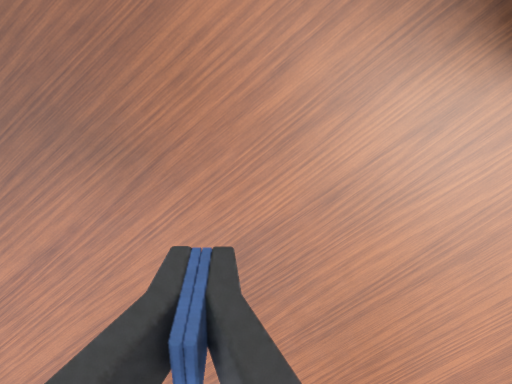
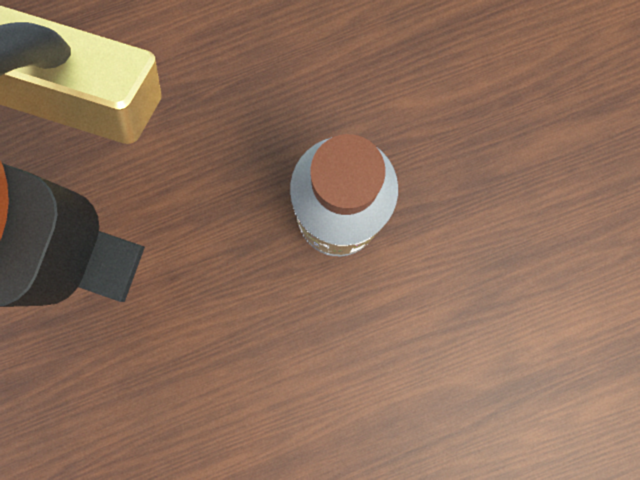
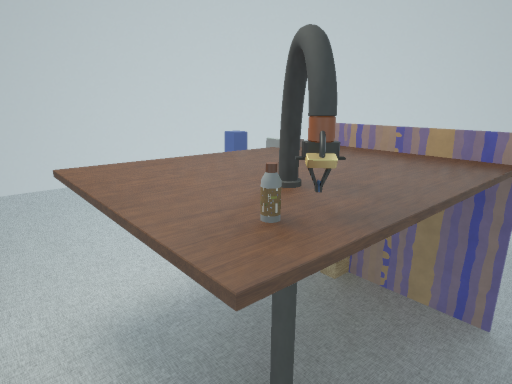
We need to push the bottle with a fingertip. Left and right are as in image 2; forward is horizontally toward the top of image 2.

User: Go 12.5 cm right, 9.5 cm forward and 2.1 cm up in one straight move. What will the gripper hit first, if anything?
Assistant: Nothing
